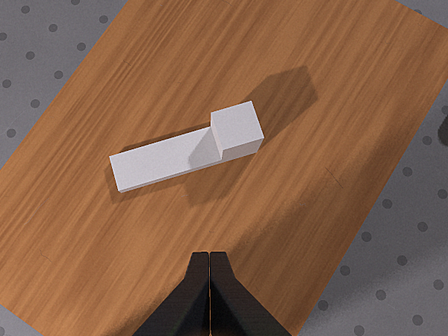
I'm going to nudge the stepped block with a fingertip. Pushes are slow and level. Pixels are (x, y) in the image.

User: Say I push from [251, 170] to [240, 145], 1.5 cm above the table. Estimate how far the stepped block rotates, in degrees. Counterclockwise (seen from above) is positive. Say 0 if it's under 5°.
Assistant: 14
